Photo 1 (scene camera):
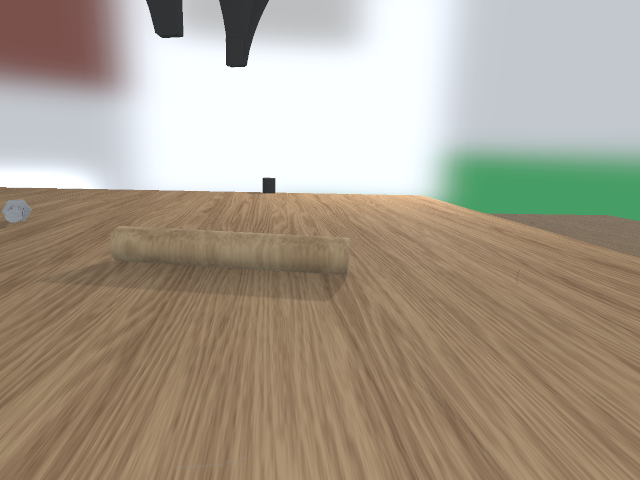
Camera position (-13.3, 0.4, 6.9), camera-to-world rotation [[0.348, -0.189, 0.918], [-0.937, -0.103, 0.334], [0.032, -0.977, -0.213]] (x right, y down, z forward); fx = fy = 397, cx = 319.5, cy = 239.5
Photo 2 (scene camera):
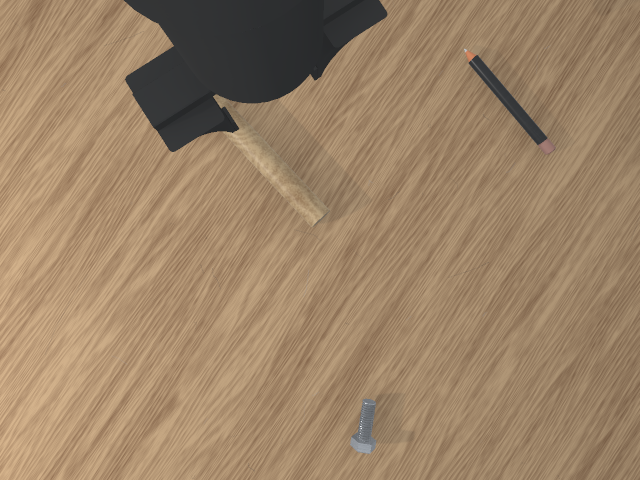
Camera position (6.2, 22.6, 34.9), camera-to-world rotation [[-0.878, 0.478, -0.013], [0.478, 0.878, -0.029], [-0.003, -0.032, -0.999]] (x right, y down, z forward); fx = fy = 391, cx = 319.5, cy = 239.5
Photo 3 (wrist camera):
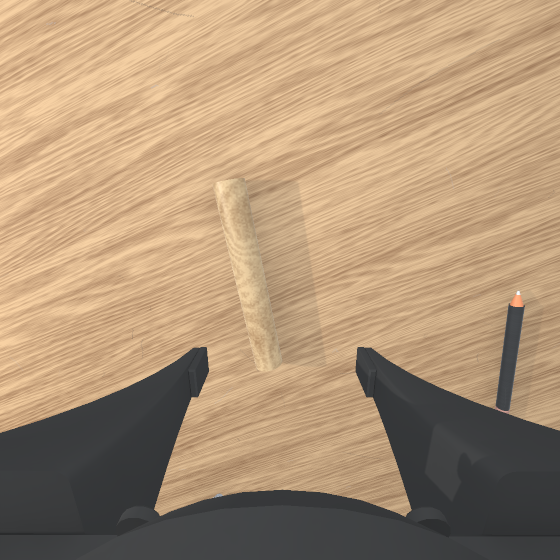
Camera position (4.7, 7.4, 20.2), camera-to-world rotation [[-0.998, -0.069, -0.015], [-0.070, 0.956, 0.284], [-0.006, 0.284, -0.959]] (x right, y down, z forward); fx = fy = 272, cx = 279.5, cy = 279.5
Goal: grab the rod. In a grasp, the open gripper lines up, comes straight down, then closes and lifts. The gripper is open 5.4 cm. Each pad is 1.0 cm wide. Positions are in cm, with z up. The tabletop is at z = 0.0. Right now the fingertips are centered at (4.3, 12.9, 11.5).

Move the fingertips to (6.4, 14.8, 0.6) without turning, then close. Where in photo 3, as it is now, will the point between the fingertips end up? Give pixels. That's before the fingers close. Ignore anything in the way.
(251, 298)

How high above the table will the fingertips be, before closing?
0.6 cm

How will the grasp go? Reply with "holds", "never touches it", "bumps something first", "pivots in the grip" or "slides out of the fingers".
holds
